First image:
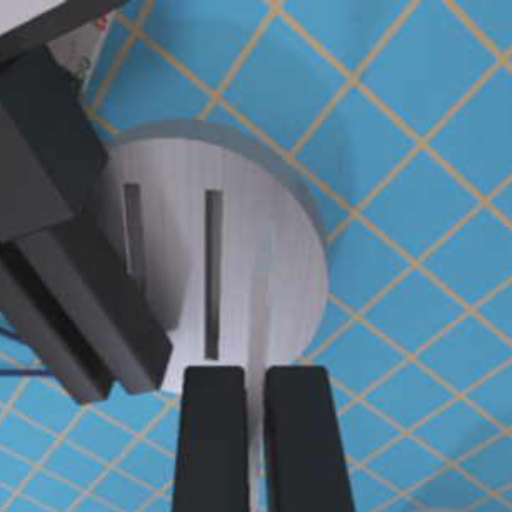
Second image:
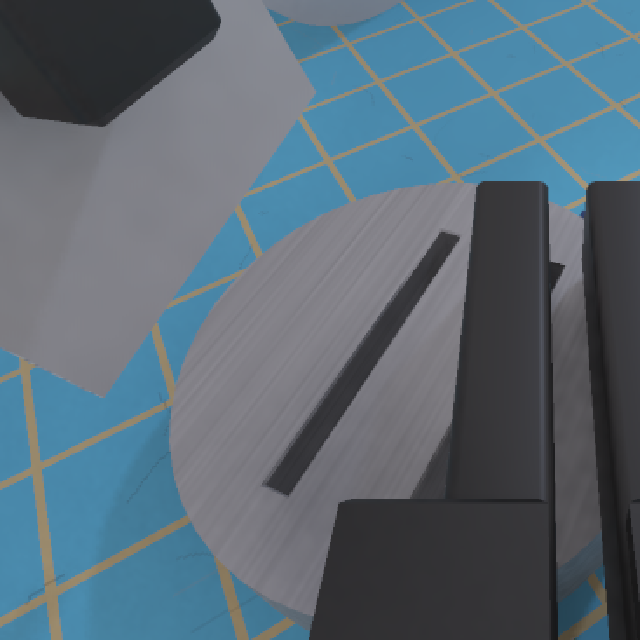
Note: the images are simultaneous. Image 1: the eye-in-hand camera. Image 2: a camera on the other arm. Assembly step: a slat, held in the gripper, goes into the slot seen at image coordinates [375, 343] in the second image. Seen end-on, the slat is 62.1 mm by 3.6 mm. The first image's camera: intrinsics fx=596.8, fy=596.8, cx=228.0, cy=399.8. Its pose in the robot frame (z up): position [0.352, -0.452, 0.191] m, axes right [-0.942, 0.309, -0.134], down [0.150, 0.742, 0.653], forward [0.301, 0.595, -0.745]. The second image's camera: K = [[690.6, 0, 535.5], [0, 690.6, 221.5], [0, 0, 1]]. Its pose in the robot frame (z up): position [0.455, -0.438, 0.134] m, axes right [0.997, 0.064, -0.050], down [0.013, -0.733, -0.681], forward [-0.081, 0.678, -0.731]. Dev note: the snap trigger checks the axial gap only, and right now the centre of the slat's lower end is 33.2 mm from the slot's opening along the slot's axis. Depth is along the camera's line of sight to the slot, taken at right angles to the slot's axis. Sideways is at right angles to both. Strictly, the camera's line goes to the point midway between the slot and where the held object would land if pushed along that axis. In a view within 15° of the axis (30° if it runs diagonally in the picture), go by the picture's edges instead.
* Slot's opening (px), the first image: [212, 284]
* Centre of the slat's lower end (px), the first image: [262, 333]
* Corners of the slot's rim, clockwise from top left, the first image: [204, 190], [221, 191], [218, 361], [204, 359]
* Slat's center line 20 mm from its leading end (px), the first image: [259, 365]
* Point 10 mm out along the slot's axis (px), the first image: [207, 300]
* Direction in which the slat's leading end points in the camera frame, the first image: [0.10, -0.50, 0.86]
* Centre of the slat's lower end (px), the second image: [215, 224]
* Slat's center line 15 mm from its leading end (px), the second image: [162, 170]
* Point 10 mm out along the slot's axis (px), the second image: [363, 313]
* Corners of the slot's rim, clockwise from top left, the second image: [440, 229], [460, 235], [287, 495], [264, 483]
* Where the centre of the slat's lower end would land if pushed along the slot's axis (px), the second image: [279, 334]
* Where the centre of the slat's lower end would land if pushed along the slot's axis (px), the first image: [272, 275]
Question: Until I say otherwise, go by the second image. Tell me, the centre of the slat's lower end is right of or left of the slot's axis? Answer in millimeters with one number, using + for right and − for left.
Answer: -15.8
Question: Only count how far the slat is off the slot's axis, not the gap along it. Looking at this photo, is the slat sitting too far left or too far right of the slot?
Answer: It's sitting too far left.
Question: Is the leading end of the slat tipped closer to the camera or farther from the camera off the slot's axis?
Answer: Farther
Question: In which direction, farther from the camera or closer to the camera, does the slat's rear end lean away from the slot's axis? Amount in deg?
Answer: 5° closer
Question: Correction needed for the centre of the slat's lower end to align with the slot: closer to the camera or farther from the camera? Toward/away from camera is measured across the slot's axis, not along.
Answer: Closer
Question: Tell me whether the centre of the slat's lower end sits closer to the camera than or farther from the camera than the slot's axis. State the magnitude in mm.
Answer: 12.9 mm farther
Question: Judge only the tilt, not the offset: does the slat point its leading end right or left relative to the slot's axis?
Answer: Right
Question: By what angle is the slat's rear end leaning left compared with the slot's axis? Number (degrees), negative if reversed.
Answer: 10
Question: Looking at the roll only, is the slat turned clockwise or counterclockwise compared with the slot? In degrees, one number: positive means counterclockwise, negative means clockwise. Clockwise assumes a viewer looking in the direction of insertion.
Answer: 2
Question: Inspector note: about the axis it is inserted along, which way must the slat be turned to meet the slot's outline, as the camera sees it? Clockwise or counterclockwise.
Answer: clockwise
